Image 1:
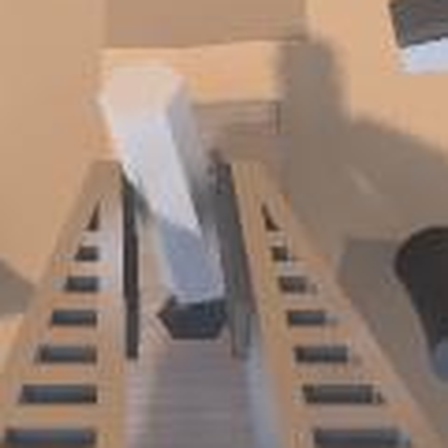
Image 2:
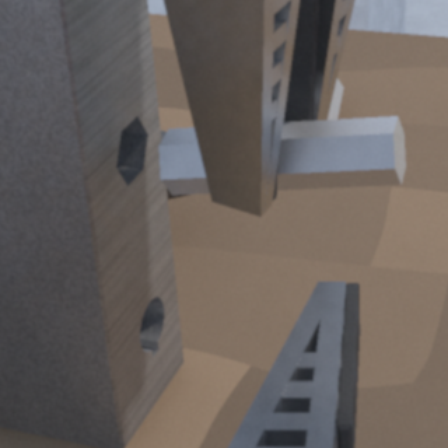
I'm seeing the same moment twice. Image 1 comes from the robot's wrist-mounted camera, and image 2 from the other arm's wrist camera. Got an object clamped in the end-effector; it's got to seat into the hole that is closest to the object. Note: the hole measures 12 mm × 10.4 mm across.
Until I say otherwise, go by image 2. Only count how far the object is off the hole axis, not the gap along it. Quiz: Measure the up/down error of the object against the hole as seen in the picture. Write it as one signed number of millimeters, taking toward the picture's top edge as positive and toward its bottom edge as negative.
-0.9 mm
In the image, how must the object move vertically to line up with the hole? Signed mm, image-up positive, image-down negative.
+0.9 mm
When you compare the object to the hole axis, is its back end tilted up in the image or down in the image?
up
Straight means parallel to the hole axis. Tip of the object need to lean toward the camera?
No
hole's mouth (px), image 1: x=195, y=313
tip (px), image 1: x=198, y=275
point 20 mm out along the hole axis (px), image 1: x=186, y=212
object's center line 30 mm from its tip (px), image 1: x=155, y=135
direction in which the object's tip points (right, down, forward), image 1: [0.24, 0.73, 0.64]
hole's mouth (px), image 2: x=132, y=150
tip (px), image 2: x=170, y=162
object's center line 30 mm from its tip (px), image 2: x=346, y=153
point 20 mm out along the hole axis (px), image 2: x=244, y=166
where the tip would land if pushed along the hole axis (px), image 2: x=130, y=156
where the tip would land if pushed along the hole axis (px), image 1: x=201, y=310
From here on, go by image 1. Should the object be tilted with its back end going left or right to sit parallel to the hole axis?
right
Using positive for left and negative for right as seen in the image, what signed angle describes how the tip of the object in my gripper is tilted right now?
-7.8°
